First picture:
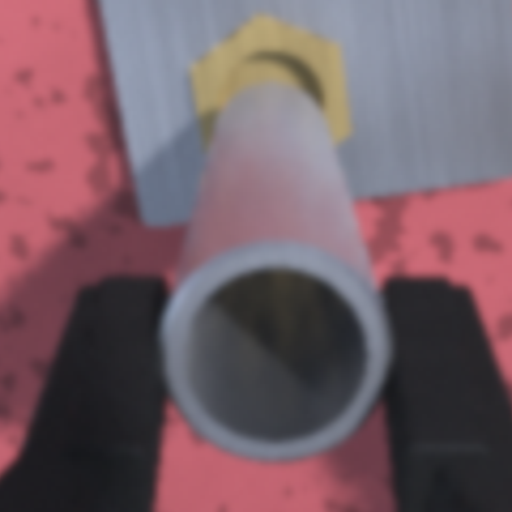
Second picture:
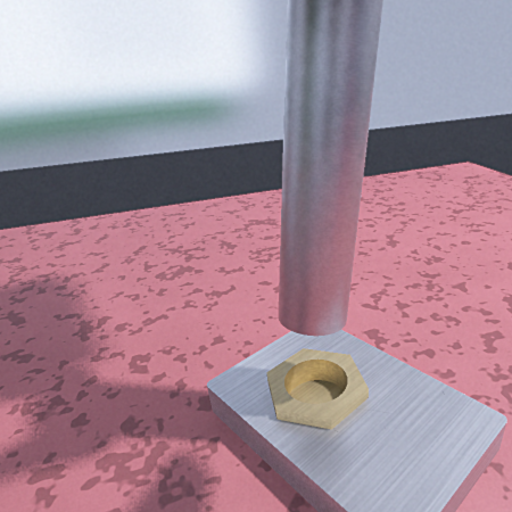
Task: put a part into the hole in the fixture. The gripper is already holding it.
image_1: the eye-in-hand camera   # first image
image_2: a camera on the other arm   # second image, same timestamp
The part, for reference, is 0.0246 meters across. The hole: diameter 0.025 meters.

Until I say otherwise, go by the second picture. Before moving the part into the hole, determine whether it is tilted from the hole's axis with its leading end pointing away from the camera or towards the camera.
Towards
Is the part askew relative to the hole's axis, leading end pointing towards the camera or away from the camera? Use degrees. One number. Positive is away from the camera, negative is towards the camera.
-4
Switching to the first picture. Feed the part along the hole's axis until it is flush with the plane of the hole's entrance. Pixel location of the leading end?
[271, 101]
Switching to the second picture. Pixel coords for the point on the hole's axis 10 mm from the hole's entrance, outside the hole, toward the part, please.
[314, 360]
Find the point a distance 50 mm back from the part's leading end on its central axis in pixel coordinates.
[322, 175]
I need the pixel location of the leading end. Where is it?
[312, 317]
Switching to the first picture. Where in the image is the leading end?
[271, 138]
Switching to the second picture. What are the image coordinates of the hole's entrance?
[315, 380]
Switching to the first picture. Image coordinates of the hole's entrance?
[271, 101]
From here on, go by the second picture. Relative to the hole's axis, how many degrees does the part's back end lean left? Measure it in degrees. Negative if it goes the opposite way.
-6
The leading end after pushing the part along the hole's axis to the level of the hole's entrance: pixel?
[315, 380]
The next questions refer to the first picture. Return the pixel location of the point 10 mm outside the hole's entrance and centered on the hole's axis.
[271, 113]
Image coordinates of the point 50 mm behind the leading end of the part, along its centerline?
[272, 187]
